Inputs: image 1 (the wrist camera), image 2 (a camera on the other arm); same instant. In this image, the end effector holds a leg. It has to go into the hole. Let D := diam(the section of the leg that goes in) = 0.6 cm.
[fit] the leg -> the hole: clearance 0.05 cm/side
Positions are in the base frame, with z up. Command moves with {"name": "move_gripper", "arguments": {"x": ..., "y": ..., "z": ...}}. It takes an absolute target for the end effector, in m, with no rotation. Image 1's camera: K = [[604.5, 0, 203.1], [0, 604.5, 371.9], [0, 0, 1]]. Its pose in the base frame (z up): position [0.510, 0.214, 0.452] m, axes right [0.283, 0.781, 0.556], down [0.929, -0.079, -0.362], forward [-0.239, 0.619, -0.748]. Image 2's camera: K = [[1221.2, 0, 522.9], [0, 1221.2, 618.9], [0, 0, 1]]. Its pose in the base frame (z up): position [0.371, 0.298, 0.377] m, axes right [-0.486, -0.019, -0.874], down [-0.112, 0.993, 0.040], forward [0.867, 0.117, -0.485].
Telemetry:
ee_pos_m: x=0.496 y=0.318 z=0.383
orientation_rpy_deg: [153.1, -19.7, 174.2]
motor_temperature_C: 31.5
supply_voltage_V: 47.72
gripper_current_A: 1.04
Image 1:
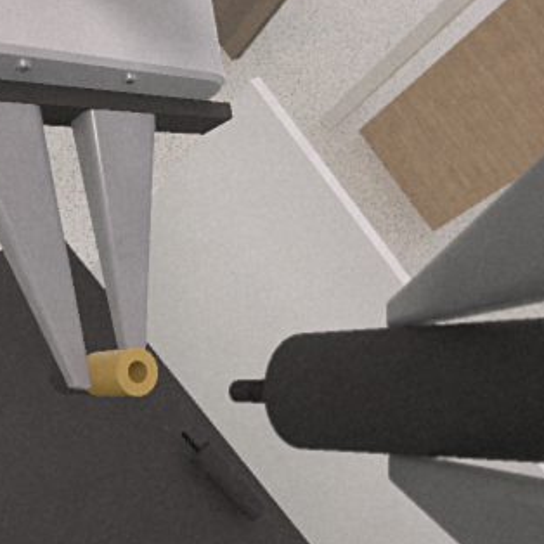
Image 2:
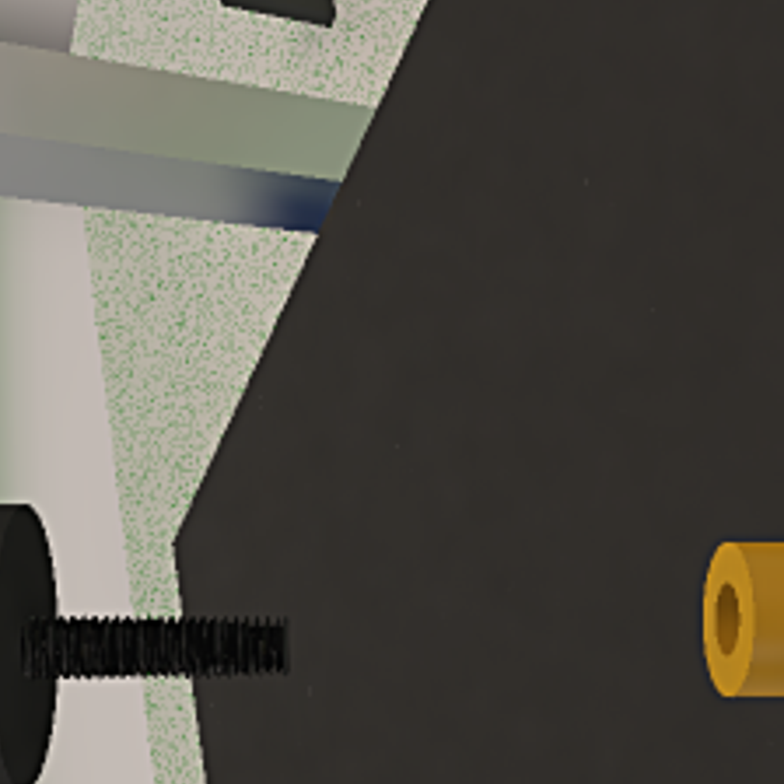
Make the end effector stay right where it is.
{"name": "move_gripper", "arguments": {"x": 0.496, "y": 0.318, "z": 0.383}}
